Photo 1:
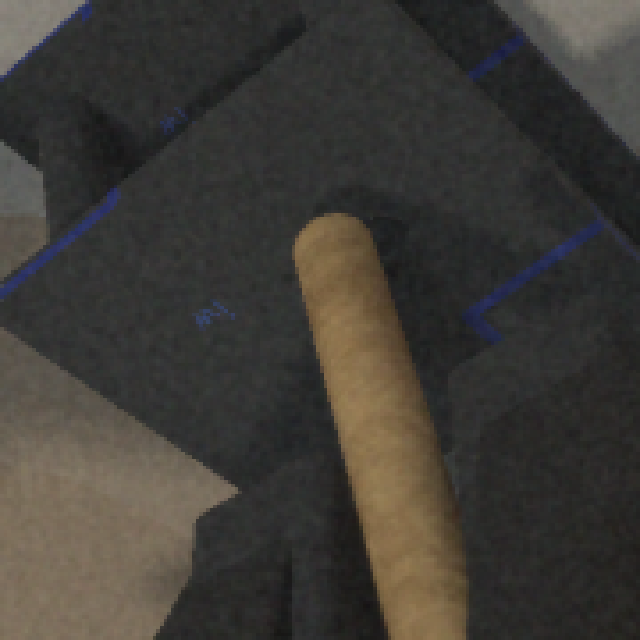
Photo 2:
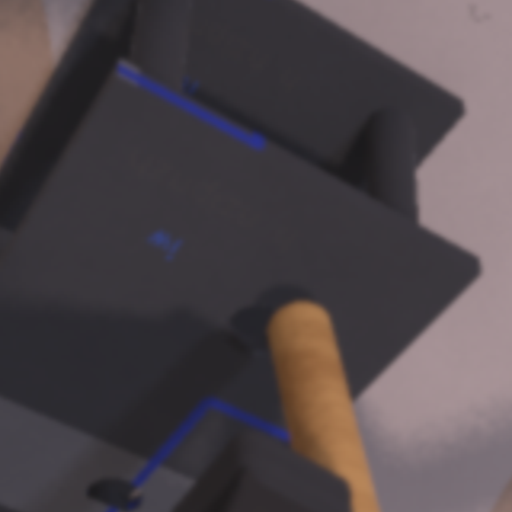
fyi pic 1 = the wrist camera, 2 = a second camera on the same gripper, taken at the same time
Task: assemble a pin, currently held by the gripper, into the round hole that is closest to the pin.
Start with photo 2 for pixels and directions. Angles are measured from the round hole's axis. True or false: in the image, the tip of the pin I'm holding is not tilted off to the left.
False
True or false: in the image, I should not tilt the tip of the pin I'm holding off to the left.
True
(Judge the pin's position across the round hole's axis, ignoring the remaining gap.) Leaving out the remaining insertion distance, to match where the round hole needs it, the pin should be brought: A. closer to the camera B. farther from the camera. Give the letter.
B
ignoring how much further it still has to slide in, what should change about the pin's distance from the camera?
make it farther
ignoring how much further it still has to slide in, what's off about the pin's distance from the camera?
it's too close
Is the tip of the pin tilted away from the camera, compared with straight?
Yes
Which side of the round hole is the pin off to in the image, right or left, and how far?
Right, 3.9 mm
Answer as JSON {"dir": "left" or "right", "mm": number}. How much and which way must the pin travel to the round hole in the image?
{"dir": "left", "mm": 3.9}
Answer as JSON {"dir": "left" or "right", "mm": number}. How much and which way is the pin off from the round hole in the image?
{"dir": "right", "mm": 3.9}
